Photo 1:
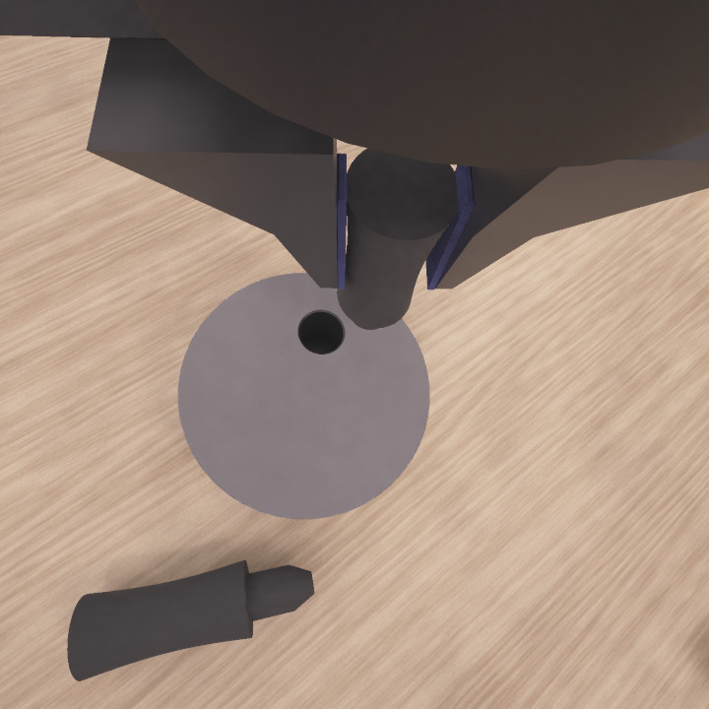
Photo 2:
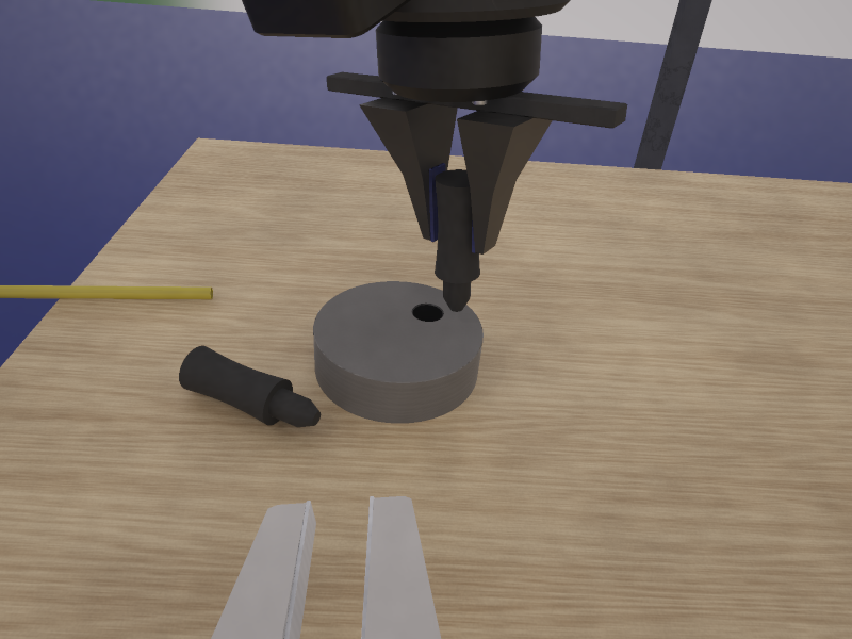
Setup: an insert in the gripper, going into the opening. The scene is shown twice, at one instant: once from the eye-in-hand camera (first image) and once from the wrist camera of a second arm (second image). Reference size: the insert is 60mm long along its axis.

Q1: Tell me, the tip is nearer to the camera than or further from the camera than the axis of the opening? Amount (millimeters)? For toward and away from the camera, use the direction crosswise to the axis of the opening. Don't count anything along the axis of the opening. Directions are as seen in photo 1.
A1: Further, 6.8 mm
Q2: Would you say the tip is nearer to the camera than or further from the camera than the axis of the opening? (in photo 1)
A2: Further
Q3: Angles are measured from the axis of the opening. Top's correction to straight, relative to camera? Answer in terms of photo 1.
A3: 2° away from the camera.
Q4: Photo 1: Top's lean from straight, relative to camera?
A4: 2° toward the camera.
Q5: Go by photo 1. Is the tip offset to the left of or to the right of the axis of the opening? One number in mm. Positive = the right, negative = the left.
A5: 11.5
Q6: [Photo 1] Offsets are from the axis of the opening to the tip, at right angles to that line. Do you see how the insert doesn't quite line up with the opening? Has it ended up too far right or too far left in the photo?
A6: It's ended up too far right.
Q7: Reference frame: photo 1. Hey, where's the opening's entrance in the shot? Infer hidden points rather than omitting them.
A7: (321, 331)
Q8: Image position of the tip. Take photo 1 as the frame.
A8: (367, 318)
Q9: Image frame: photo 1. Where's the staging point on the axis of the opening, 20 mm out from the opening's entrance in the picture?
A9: (327, 306)
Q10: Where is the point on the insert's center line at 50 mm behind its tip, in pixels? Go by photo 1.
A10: (394, 221)
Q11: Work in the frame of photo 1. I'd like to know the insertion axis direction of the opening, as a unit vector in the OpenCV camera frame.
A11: [-0.15, 0.28, 0.95]
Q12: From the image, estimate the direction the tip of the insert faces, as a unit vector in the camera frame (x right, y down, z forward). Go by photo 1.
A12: [-0.07, 0.28, 0.96]
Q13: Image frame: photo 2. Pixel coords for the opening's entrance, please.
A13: (427, 312)
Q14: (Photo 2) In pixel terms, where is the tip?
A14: (456, 308)
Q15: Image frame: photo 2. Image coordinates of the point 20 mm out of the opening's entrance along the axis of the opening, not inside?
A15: (431, 274)
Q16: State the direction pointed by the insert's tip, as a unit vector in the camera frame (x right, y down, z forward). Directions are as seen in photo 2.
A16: [0.00, 0.84, 0.55]
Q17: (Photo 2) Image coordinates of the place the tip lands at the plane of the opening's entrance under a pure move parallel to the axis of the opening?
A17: (454, 320)
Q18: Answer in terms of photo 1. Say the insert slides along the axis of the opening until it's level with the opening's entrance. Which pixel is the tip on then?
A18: (363, 325)
